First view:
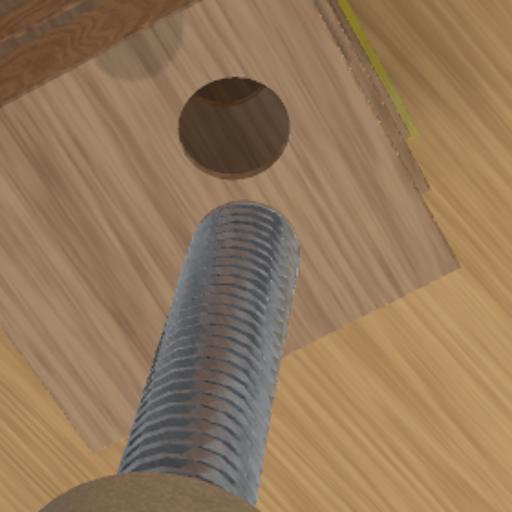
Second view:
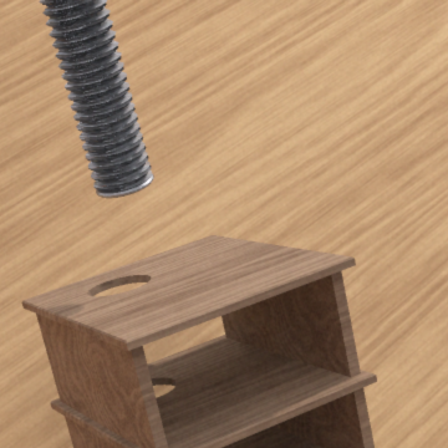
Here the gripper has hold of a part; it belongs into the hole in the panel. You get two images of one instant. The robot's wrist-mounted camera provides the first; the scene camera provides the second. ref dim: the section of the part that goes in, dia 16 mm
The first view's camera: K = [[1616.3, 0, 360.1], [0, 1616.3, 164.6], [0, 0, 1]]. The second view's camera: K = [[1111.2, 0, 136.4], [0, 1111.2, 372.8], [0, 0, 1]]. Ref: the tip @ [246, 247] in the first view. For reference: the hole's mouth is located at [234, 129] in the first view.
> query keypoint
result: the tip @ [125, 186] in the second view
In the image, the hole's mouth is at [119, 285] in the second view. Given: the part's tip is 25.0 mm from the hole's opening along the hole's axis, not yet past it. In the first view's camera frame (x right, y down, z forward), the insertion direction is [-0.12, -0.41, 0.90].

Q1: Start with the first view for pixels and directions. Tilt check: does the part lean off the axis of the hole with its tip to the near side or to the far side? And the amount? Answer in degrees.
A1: 2.0 deg to the far side

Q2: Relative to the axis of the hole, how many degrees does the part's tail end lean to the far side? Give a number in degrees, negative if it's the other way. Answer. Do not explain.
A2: -2.0

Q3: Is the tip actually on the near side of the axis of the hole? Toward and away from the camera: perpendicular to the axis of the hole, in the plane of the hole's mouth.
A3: No

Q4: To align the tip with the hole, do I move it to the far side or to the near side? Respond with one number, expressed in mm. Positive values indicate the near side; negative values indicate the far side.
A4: 8

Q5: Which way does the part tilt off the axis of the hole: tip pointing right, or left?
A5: Right

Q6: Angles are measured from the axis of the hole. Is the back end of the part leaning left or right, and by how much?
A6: Left, 9.7°
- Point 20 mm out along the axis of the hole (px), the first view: [241, 183]
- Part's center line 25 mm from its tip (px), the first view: [225, 333]
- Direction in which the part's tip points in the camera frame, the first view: [0.05, -0.40, 0.92]
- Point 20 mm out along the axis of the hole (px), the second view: [100, 212]
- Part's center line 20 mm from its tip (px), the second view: [104, 112]
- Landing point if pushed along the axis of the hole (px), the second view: [147, 278]
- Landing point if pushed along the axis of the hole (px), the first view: [237, 174]
